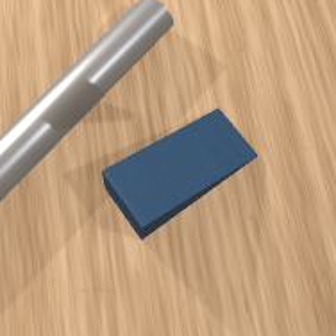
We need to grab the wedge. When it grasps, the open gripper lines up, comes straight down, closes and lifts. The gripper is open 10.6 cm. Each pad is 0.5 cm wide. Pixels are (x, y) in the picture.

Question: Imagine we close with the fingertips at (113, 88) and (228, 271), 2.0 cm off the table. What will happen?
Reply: It's held firmly, and lifts cleanly.
